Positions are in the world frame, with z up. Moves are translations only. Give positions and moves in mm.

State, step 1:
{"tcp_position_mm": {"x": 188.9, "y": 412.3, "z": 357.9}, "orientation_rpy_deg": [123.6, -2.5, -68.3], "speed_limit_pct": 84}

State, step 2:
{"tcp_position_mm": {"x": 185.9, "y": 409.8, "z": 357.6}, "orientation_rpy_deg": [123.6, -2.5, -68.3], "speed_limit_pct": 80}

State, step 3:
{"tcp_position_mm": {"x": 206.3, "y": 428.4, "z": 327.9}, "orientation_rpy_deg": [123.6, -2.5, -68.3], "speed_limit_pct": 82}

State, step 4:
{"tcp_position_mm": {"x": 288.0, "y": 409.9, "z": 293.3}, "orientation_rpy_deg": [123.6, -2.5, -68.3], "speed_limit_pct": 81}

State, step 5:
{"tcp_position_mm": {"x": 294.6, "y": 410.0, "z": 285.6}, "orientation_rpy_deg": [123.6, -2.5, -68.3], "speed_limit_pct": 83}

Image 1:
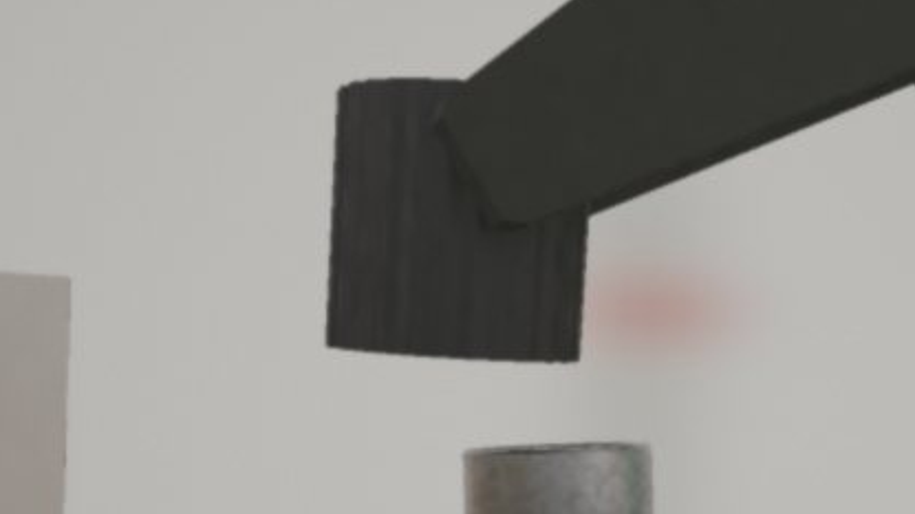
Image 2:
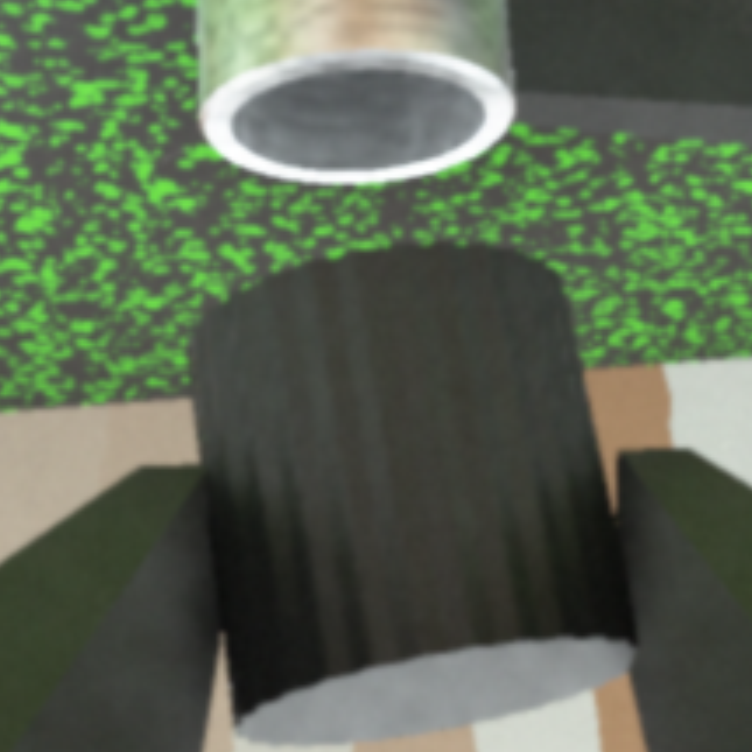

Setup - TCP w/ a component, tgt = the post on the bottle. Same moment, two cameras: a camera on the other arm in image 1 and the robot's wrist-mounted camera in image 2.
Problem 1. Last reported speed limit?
83%

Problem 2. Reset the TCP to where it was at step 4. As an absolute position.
{"x": 288.0, "y": 409.9, "z": 293.3}
